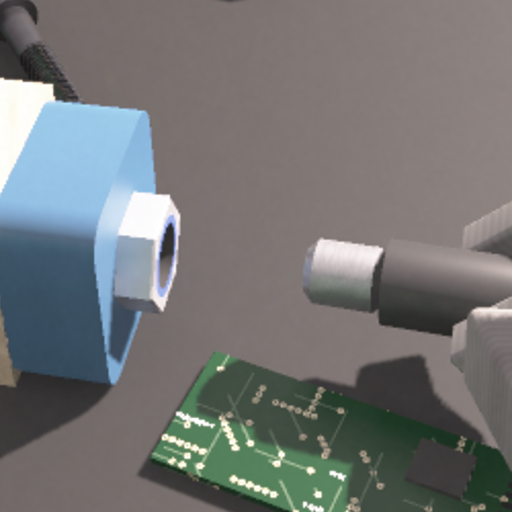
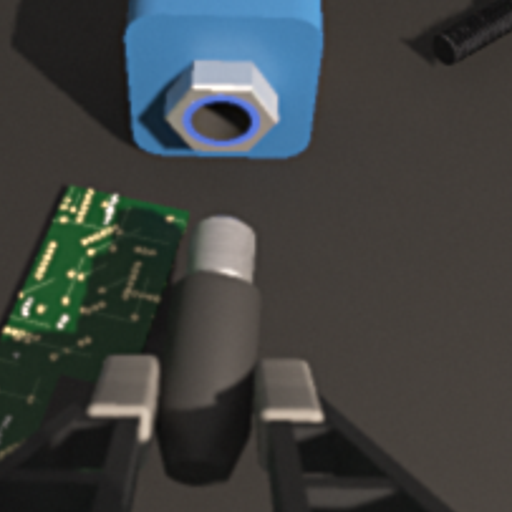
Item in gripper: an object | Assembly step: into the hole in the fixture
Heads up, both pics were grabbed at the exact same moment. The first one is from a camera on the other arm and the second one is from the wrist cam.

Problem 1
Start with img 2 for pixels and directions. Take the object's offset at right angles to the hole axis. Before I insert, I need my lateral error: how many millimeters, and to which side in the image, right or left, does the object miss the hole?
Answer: 0.9 mm, right

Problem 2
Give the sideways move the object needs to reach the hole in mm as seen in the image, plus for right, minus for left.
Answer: -0.9 mm

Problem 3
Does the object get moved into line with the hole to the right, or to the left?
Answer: left

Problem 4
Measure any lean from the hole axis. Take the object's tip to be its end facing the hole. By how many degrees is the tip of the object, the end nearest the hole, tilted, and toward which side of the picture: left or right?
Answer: 4° to the right

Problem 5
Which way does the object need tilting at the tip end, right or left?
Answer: Left

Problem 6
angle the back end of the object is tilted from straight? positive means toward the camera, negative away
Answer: +2°
